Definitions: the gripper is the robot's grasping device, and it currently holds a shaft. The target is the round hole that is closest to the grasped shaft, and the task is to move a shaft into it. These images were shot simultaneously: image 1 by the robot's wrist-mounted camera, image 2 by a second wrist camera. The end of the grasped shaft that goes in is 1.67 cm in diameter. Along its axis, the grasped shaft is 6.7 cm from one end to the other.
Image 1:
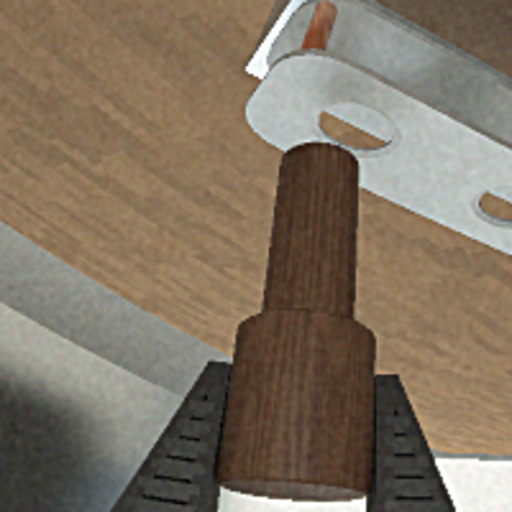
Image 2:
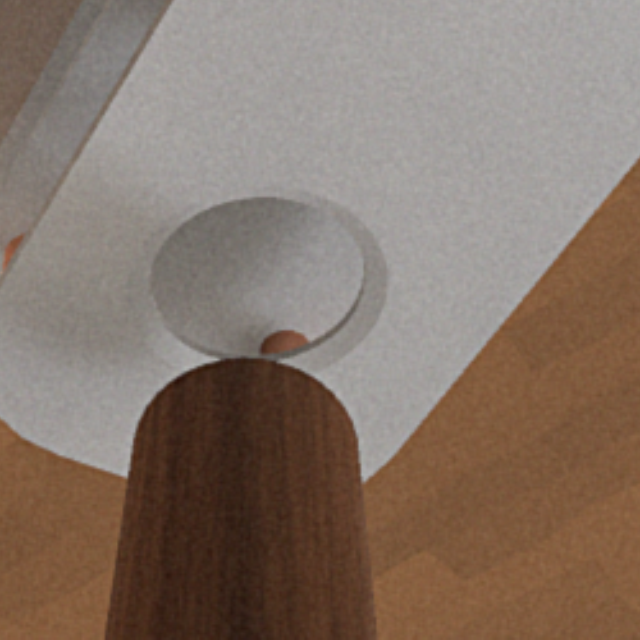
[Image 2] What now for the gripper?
Tilt the shaft's back end 3 degrees right and 11 degrees away from the camera, pivoting on its tip. Shift the shaft 2.0 mm right and 5.0 mm towards the camera. Then slide it straight in.
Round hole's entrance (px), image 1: [355, 131]
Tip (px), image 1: [319, 166]
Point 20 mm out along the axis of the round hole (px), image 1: [334, 207]
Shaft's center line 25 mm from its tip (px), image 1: [311, 271]
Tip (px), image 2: [245, 455]
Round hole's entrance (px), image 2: [258, 290]
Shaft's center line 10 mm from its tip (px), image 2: [243, 554]
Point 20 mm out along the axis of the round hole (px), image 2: [277, 498]
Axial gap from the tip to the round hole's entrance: 11.8 mm
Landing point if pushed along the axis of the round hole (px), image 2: [237, 339]
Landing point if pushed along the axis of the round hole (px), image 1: [332, 123]
